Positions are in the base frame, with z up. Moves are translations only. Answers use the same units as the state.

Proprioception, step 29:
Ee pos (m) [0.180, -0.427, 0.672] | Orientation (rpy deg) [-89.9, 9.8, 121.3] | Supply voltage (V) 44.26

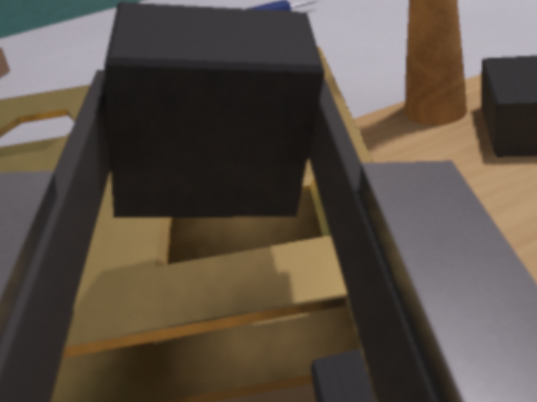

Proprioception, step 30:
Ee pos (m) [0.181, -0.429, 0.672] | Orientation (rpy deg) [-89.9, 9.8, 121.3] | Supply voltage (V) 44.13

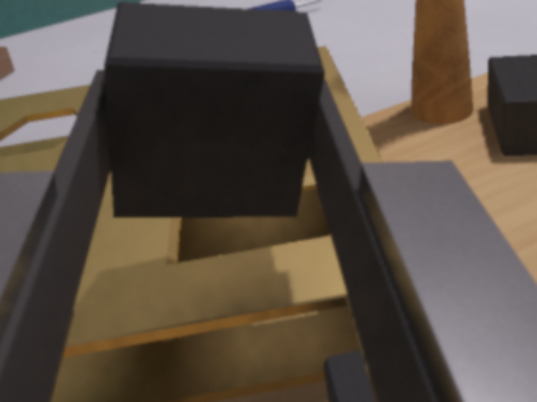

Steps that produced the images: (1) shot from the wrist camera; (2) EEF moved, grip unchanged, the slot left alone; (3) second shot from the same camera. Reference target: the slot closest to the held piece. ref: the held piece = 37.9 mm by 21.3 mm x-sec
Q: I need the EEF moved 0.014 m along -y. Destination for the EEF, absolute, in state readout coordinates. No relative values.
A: [0.181, -0.443, 0.672]
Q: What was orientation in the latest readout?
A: [-89.9, 9.8, 121.3]
